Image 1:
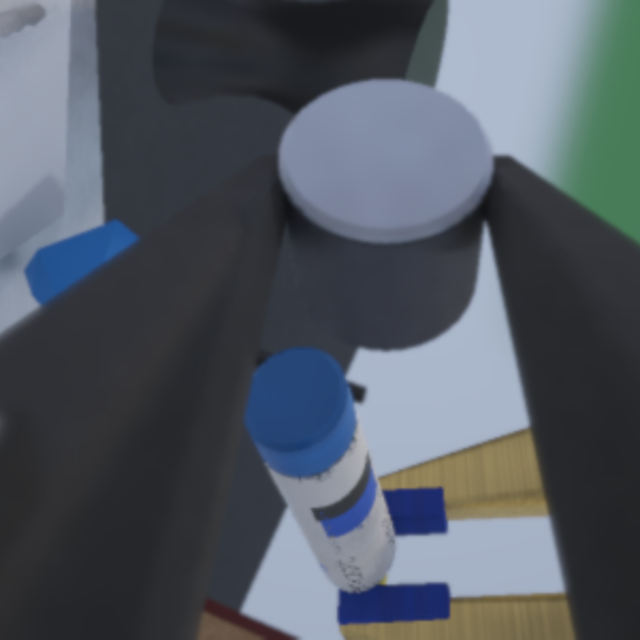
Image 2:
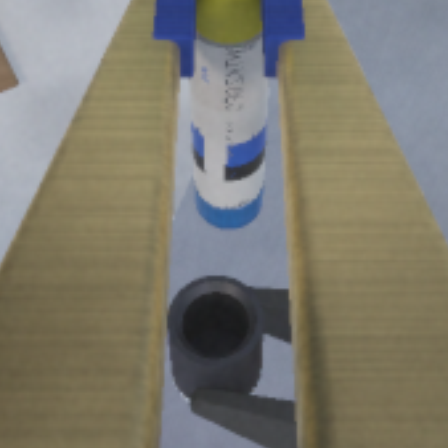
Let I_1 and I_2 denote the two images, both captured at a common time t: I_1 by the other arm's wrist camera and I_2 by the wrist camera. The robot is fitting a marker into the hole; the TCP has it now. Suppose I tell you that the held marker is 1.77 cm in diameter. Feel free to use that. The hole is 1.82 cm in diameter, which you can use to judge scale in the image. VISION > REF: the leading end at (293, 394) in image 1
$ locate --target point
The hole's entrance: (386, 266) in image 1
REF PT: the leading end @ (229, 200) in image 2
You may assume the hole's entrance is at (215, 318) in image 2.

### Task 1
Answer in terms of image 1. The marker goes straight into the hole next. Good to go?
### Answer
No. Tilt the marker's tail end 7° left, pivoting on its leading end. Move the marker 16 mm right and 2 mm away from the camera. Then guide it straight in.
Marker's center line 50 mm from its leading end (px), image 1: (342, 510)
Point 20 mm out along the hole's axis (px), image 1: (386, 340)
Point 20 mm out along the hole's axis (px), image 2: (214, 275)
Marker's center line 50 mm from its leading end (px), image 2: (229, 79)
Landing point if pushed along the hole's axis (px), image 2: (229, 268)
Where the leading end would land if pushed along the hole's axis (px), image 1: (276, 289)

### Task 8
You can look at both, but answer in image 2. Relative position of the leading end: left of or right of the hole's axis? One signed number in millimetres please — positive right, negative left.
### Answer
4
